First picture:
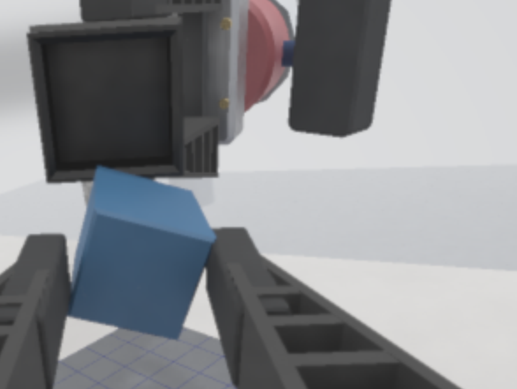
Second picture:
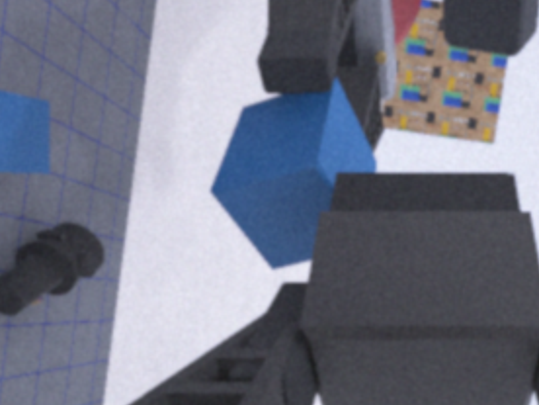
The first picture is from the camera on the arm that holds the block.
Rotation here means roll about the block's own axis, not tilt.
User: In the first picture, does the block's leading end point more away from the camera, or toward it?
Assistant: away

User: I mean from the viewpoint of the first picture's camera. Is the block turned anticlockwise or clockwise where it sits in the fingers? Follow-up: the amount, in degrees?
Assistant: 17.7° clockwise

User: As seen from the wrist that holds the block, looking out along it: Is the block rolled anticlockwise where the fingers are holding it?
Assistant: no

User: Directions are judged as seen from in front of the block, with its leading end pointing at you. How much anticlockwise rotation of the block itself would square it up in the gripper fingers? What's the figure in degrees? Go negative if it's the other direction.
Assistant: -17.7

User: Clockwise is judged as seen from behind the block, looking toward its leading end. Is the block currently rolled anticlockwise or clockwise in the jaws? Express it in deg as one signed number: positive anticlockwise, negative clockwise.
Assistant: -17.7
